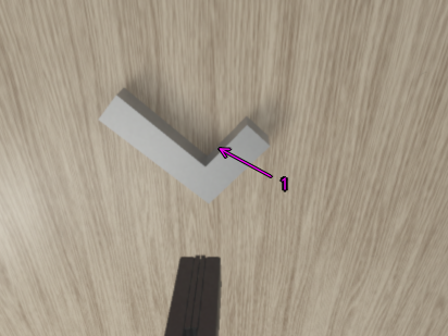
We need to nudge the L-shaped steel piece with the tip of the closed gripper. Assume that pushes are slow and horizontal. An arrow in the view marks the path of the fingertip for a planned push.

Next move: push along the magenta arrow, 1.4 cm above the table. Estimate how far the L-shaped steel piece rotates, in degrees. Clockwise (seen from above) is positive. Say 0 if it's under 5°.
-11
